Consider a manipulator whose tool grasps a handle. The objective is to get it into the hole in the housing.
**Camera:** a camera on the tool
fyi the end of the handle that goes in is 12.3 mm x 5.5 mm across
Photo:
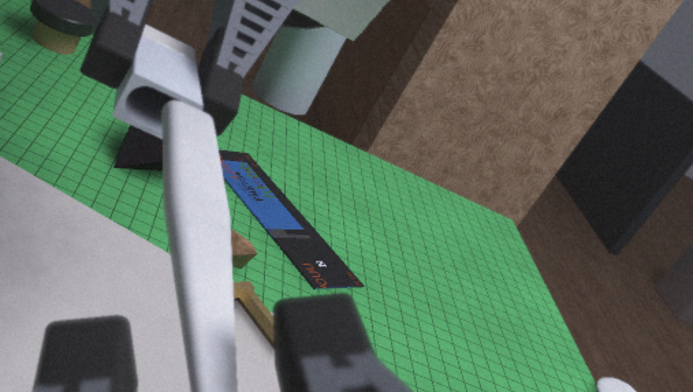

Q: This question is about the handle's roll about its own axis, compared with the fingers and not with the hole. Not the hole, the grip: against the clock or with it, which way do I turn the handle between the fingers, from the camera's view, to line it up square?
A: against
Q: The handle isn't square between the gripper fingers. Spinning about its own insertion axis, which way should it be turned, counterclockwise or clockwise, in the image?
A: counterclockwise
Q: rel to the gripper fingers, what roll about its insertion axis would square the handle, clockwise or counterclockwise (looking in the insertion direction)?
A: counterclockwise
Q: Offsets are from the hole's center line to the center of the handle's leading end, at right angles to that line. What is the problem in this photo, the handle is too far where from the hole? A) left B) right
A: B
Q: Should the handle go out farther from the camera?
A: Yes
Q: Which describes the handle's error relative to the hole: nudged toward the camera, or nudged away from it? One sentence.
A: It's nudged toward the camera.
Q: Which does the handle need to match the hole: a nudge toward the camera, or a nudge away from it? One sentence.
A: It needs a nudge away from the camera.
